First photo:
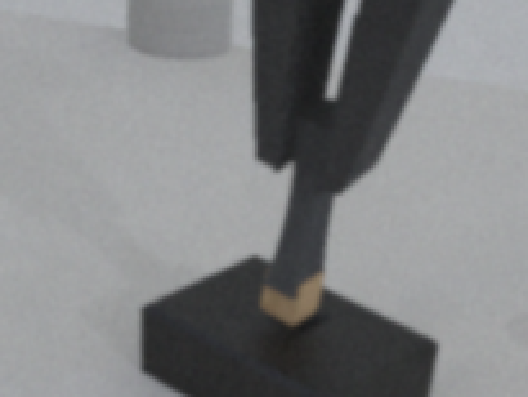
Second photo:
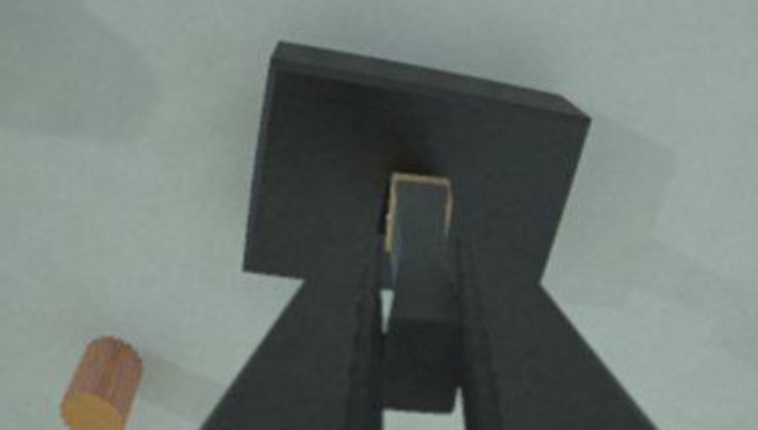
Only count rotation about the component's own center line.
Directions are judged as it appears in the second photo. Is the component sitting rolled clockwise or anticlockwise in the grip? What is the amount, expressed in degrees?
8° clockwise
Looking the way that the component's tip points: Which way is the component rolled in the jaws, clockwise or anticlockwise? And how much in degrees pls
8° clockwise
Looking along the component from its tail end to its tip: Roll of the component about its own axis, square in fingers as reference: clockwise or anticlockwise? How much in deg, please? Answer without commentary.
8° clockwise
